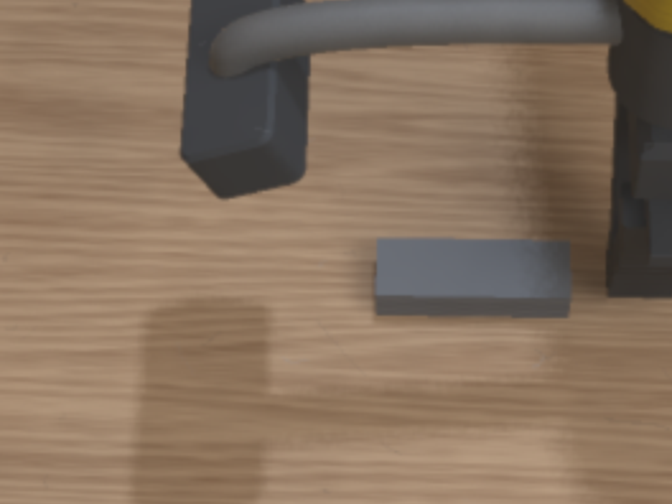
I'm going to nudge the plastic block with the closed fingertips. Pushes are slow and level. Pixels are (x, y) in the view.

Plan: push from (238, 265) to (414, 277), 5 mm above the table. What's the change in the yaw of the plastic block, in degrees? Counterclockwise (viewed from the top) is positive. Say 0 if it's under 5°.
0
